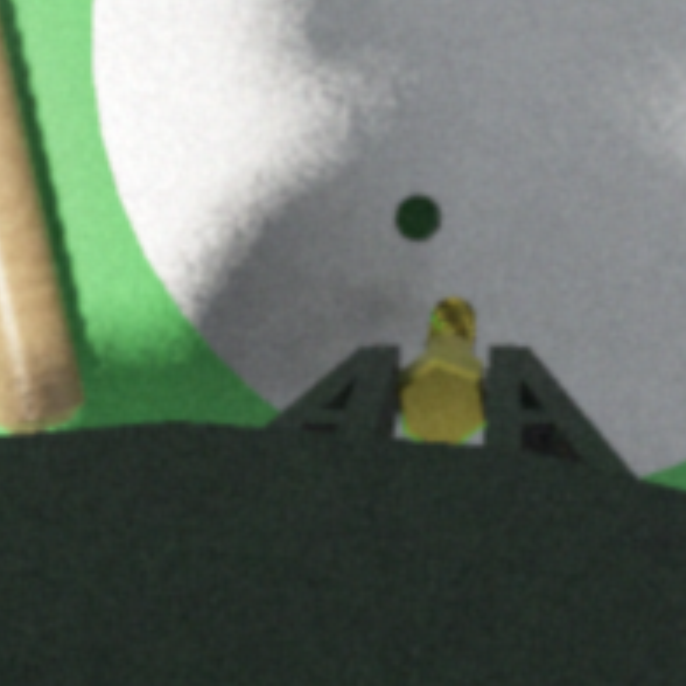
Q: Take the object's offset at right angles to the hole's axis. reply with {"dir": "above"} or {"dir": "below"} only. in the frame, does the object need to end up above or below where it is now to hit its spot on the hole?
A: {"dir": "above"}
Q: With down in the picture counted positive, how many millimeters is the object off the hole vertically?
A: 12.0 mm
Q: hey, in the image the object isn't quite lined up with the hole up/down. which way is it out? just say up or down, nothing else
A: down
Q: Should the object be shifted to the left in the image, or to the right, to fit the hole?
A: It should be shifted to the left.
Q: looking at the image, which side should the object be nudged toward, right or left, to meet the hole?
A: left
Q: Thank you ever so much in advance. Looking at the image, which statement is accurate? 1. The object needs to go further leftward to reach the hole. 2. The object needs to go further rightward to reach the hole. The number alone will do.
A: 1
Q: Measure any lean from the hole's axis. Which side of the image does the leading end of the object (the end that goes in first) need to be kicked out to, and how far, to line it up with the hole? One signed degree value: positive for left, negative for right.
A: 16.1°
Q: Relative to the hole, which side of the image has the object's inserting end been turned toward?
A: Right
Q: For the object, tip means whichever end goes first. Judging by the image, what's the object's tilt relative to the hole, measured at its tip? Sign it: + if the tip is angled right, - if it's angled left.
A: 16.1°
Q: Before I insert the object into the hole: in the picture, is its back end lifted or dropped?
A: Dropped
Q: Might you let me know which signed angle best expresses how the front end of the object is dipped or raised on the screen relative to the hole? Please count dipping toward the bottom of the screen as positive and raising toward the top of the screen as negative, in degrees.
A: -9.1°
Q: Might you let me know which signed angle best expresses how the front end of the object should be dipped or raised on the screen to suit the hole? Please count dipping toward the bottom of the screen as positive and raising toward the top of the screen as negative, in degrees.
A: +9.1°
